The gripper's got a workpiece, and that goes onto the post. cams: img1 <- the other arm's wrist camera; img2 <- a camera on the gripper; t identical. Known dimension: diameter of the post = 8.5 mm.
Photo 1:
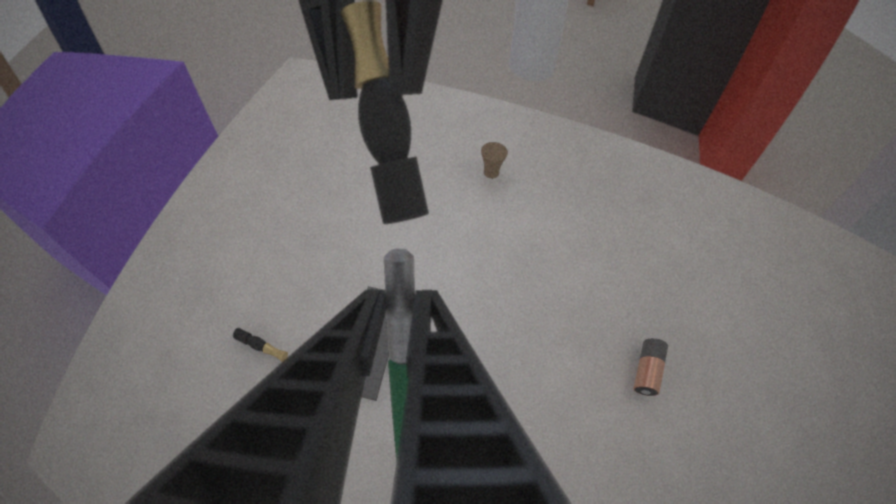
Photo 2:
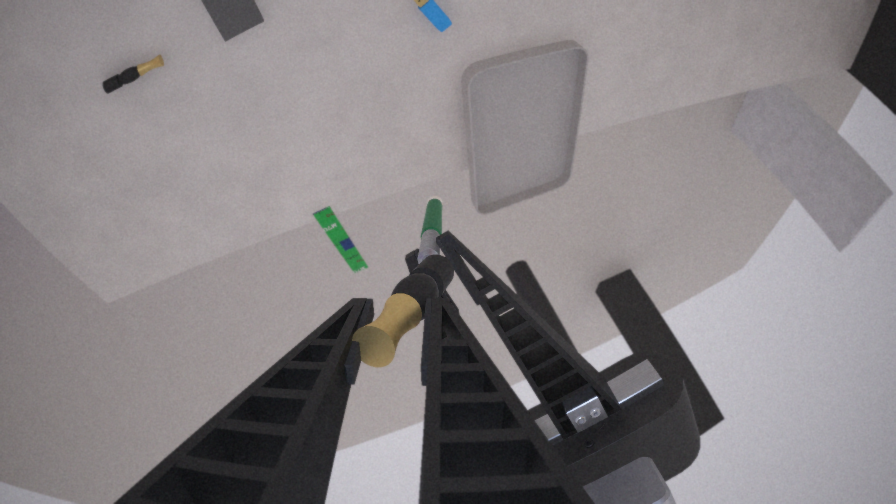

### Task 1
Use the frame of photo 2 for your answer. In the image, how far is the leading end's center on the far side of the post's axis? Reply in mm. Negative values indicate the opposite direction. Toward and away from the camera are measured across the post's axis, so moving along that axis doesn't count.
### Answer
0.5

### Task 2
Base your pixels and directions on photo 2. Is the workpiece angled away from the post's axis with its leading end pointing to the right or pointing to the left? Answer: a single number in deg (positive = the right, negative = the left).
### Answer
14

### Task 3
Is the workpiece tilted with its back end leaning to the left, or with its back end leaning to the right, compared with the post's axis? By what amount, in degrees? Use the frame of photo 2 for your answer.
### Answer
left, 14 degrees
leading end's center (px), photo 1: (406, 219)
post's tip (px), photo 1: (398, 250)
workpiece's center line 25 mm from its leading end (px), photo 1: (385, 126)
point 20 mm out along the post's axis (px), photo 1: (396, 178)
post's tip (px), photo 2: (428, 260)
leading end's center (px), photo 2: (437, 270)
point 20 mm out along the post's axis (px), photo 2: (426, 278)
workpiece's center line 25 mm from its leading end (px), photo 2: (416, 296)
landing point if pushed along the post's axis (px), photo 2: (437, 262)
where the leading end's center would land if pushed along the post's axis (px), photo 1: (407, 253)

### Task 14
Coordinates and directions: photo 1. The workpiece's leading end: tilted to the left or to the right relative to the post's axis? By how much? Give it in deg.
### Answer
right, 11 degrees

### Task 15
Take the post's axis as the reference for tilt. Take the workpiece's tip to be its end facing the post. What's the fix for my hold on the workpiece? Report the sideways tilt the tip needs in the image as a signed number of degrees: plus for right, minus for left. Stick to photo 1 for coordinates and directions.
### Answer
-11°

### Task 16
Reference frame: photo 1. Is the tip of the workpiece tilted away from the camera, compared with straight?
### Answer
No

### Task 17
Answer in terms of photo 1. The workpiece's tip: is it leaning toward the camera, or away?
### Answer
toward

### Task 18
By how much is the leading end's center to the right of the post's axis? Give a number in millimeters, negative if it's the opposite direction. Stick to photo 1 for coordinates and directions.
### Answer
2.3

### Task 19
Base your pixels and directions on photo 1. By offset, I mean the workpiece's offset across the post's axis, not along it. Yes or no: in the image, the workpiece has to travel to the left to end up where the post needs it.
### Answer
Yes
